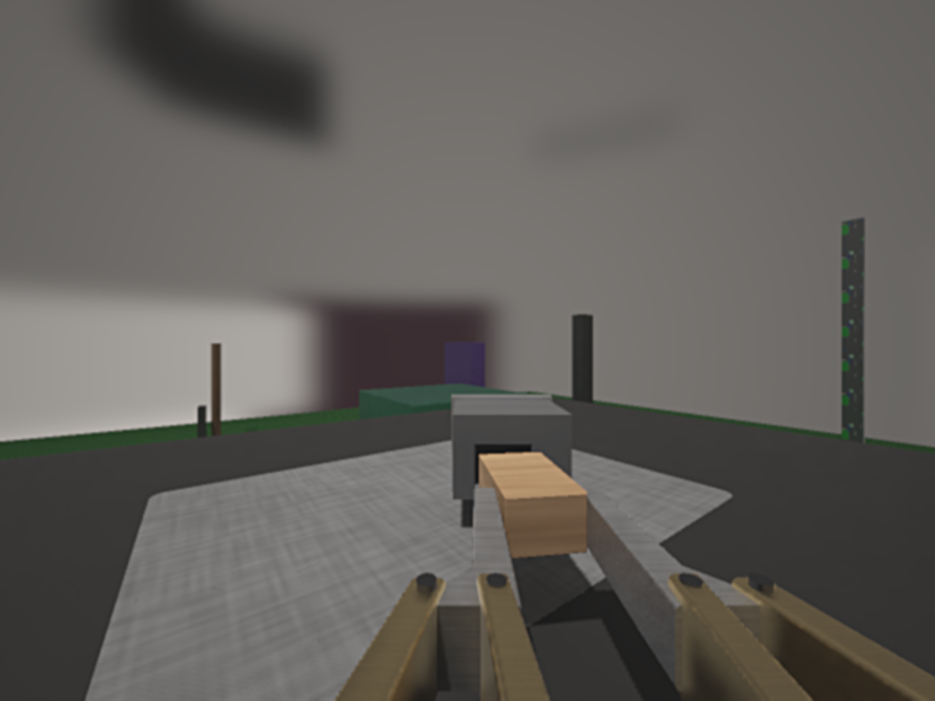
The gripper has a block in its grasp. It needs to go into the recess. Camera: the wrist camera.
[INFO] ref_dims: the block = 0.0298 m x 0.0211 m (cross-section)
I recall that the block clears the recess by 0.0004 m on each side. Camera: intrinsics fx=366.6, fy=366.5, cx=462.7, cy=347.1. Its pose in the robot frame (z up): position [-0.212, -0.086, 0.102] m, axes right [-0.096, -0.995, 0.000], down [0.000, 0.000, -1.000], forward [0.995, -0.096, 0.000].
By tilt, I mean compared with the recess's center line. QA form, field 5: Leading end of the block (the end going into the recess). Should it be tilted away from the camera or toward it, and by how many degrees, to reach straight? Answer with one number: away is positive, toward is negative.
3°
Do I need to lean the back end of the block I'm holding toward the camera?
Yes.
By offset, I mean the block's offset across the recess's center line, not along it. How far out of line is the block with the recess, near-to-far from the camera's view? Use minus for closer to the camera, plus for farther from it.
-3.3 mm
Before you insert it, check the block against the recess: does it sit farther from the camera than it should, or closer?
Closer
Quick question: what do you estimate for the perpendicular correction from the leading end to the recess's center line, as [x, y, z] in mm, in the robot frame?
[0.0, 0.0, -3.4]
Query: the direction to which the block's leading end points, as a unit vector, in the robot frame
[1.00, 0.04, 0.01]
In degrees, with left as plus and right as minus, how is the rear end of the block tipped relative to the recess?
-7°
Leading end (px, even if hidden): (509, 475)
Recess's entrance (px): (503, 465)
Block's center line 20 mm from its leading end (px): (522, 492)
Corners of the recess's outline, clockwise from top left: (475, 445), (531, 445), (531, 485), (475, 485)
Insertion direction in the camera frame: [0.00, 0.00, 1.00]
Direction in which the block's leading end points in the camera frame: [-0.14, -0.01, 0.99]
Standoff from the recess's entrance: 25.6 mm
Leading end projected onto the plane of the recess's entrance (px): (503, 459)
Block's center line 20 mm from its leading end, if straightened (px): (515, 491)
